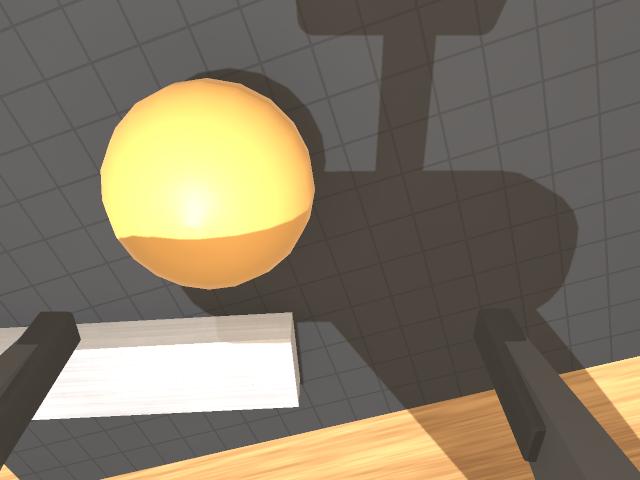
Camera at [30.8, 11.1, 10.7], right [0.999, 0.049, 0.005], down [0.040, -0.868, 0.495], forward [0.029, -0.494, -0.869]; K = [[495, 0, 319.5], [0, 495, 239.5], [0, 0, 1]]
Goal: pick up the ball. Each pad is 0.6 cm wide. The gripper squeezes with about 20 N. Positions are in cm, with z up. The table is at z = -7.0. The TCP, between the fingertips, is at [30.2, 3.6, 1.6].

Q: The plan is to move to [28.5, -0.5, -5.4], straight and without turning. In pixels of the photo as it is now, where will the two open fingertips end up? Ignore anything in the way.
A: [129, 290] and [363, 289]

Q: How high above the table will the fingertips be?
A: 1.6 cm

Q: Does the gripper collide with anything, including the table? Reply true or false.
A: false

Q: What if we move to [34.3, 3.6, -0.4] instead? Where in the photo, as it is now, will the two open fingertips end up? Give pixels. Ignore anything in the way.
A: [263, 284] and [605, 282]

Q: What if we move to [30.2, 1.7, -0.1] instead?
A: [115, 340] and [444, 338]

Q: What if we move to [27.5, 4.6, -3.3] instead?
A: [49, 196] and [350, 194]
